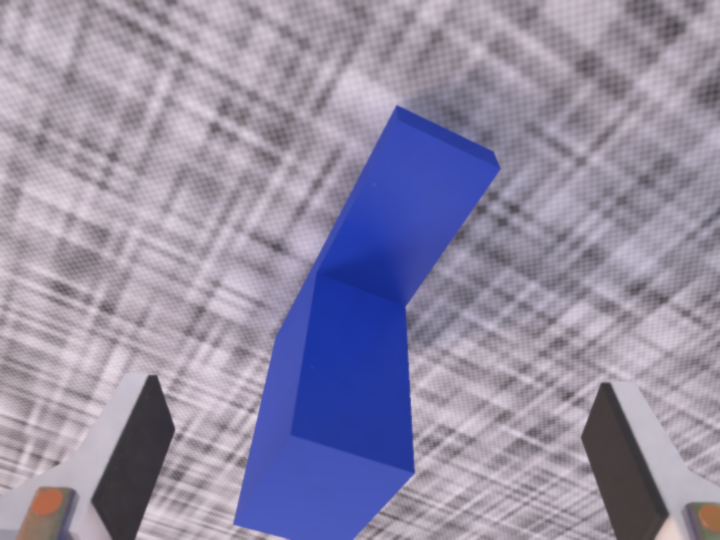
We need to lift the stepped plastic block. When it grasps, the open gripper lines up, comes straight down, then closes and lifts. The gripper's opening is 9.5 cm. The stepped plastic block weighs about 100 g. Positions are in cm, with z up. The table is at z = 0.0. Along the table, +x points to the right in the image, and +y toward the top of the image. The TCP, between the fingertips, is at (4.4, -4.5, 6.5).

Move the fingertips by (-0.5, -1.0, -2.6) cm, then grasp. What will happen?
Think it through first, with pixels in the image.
Open fingertips: (185, 351) and (531, 357)
Their height above the table: 3.9 cm
Way in: clear.
The fingers overlap it by 3.2 cm from their tips.
Width at the pads: 3.5 cm
Once gripped, the pads press on it about 15° from head-on.
Weight: about 100 g
Center of mass: (341, 361), 1.1 cm horizontally from the middle of where it's gripped
The pads can hold that.
Answer: It's held firmly, and lifts cleanly.
